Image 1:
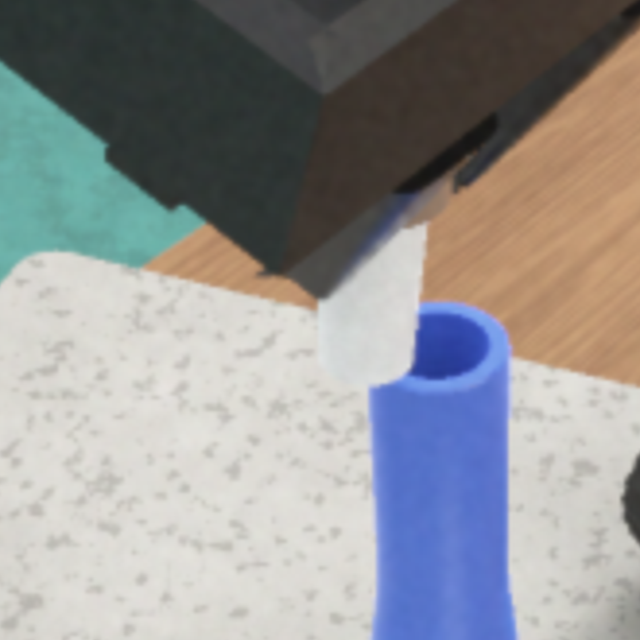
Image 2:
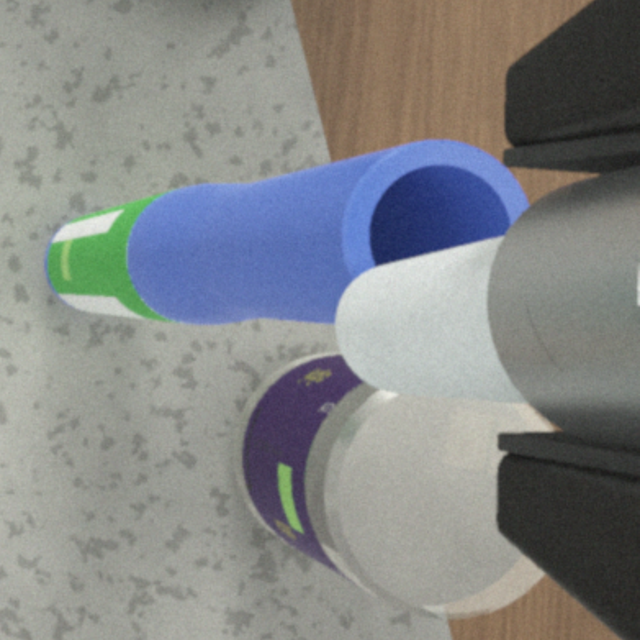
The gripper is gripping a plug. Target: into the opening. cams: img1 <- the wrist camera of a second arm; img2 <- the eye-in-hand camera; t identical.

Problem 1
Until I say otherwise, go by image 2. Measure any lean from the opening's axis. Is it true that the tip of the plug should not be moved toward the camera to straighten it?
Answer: Yes
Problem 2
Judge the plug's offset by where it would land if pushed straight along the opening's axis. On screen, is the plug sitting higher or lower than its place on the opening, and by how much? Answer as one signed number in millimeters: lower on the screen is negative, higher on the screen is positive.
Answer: -10.0 mm
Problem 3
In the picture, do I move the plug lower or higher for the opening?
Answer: Move it higher in the picture.
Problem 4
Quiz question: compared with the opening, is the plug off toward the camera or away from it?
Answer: Toward it
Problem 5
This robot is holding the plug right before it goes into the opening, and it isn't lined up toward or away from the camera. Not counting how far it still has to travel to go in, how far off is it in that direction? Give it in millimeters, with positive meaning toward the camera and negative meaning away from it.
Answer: +5.7 mm
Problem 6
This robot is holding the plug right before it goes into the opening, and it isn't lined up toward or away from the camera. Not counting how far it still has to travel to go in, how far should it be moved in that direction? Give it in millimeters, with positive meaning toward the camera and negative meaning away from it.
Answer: -5.7 mm
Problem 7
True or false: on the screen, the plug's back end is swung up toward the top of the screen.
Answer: True
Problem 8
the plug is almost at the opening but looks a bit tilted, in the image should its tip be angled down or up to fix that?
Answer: its tip should be angled up.
